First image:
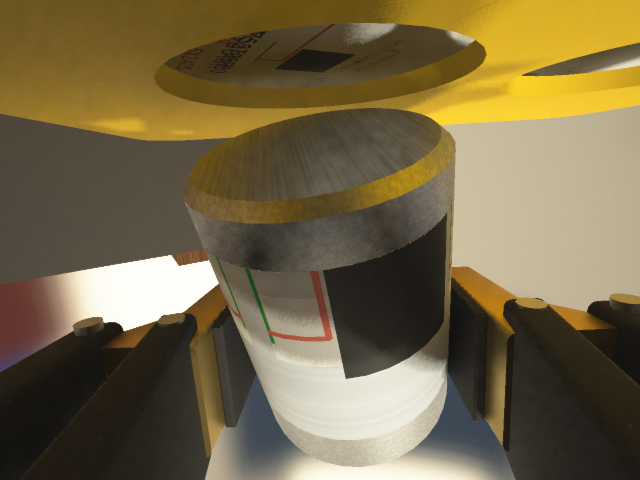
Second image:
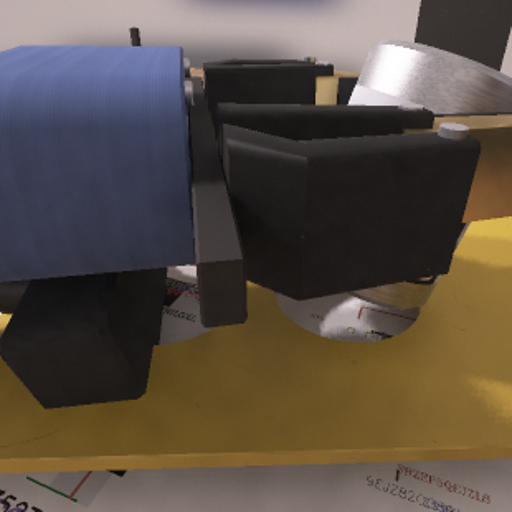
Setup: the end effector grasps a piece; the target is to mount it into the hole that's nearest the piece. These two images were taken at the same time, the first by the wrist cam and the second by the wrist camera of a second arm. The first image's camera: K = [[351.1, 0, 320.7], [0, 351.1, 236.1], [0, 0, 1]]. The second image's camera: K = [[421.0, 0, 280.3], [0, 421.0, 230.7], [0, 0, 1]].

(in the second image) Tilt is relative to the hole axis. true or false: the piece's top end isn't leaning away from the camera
false

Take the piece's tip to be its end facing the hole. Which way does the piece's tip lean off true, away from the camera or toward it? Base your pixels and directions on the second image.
Toward

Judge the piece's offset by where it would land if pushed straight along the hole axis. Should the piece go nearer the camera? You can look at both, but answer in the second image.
No

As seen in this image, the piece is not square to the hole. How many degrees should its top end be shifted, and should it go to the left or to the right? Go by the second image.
17 degrees, to the left

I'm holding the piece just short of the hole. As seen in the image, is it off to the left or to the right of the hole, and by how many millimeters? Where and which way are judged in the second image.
To the right, 2 mm
